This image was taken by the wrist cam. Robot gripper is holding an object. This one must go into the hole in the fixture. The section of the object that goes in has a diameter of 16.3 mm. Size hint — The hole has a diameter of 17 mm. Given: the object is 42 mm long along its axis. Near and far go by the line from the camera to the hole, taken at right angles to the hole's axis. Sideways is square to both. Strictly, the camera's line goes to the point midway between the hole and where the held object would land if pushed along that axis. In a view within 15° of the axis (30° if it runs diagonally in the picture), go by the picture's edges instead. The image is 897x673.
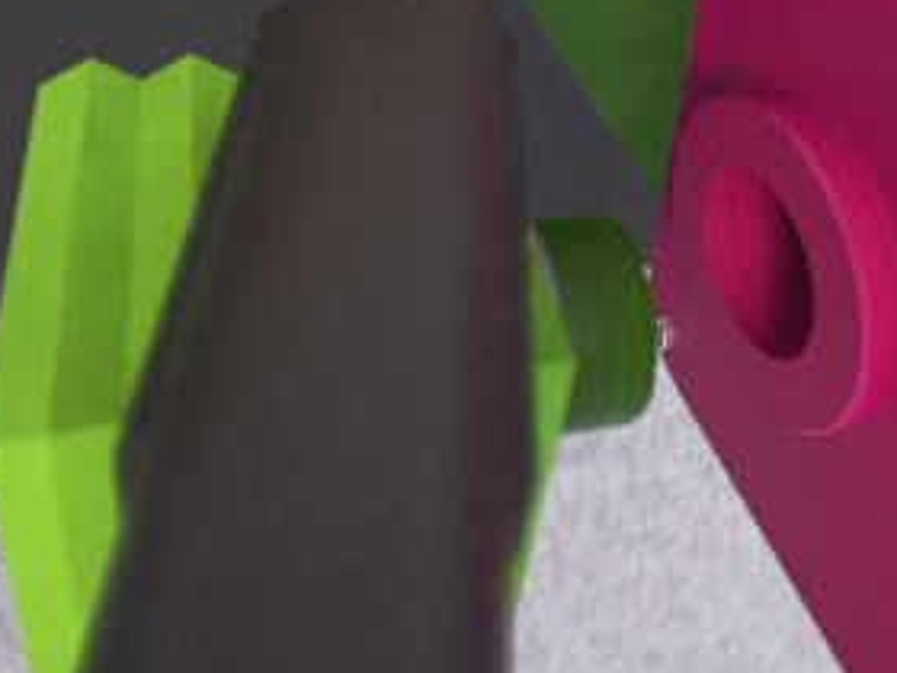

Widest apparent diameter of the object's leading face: 201 px
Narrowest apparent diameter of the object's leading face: 68 px
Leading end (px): (618, 315)
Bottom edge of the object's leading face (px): (634, 418)
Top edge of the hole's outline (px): (723, 166)
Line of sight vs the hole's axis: 61°
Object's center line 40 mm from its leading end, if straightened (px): (79, 472)
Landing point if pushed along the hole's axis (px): (766, 272)
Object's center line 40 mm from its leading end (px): (74, 387)
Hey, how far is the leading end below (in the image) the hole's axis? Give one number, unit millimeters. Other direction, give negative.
1.2
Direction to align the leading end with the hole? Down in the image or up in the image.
Up
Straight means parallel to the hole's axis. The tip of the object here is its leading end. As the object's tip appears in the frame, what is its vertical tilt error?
Tip tilted down
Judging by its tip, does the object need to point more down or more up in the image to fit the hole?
up
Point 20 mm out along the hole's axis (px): (541, 321)
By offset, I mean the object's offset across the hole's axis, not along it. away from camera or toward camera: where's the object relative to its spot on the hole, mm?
toward camera, 1.4 mm
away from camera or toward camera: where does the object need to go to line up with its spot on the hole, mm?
away from camera, 1.4 mm
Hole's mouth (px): (754, 261)
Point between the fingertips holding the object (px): (367, 267)
